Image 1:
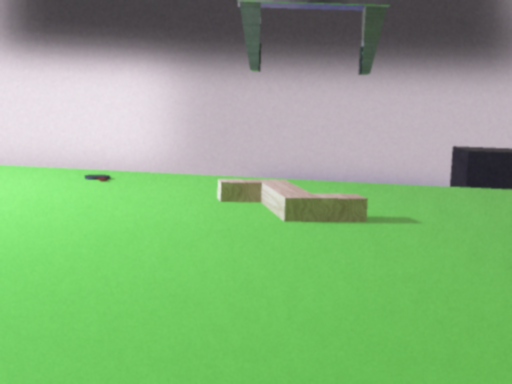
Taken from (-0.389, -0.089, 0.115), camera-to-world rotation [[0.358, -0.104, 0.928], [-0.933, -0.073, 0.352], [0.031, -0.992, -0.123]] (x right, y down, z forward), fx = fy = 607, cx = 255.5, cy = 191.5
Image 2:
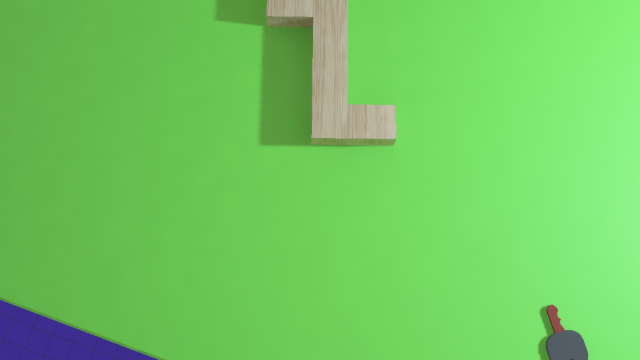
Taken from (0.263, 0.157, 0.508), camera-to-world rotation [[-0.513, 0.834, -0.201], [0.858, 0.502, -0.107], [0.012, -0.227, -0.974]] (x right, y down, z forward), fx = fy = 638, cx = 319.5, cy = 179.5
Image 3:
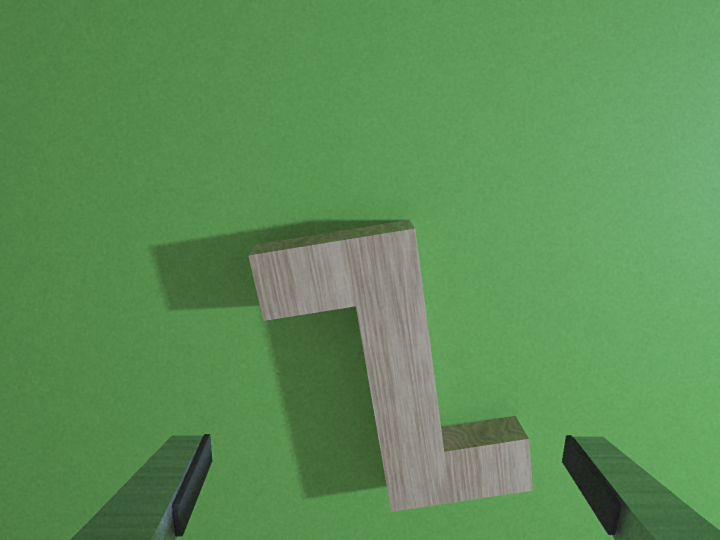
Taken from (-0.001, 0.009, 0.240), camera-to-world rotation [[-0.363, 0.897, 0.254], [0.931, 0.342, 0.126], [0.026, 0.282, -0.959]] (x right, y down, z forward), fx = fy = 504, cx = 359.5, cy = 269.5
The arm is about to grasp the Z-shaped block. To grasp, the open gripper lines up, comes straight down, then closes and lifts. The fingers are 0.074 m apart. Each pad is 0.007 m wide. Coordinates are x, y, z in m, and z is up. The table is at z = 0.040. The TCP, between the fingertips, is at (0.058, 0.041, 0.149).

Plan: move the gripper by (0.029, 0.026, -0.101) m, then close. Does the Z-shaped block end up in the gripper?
Yes
